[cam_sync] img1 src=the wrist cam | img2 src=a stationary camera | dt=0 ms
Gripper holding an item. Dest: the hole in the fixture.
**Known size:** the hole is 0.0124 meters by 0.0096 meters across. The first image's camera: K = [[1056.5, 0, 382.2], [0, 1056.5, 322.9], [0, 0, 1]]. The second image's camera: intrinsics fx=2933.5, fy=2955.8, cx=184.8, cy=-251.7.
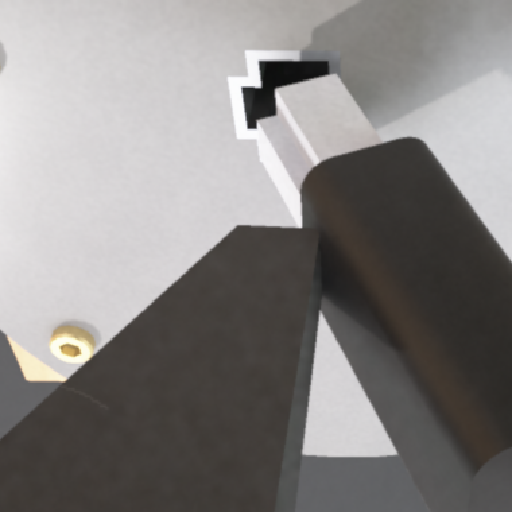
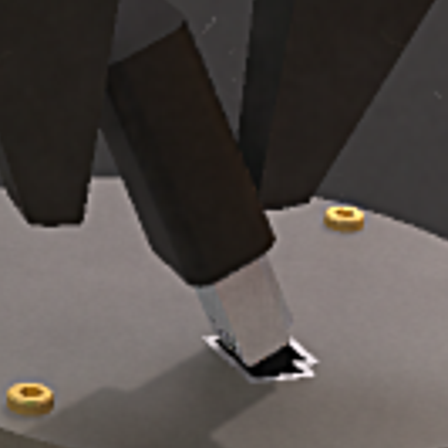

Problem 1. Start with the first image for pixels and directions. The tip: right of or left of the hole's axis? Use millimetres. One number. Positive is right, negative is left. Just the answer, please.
+1.2
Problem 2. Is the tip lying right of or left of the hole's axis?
Right
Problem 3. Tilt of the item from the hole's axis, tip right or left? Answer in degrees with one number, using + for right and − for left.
-26
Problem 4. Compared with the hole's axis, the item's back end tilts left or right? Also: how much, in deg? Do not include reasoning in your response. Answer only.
Right, 26 degrees
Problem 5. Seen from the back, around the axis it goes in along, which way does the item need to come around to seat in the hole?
Counterclockwise
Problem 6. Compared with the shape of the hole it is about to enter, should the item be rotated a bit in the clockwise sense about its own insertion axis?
No
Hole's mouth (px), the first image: (298, 108)
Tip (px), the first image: (307, 125)
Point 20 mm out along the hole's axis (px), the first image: (277, 237)
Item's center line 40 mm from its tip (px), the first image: (482, 406)
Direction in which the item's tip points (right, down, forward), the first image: [-0.41, -0.70, 0.59]
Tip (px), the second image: (252, 338)
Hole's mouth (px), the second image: (258, 356)
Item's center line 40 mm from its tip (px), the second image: (147, 86)
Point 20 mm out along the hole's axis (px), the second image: (272, 214)
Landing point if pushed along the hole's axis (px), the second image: (250, 357)
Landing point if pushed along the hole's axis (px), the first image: (309, 109)
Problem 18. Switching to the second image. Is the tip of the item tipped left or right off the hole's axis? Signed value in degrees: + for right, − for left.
+24
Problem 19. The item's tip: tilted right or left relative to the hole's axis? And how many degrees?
Right, 24 degrees
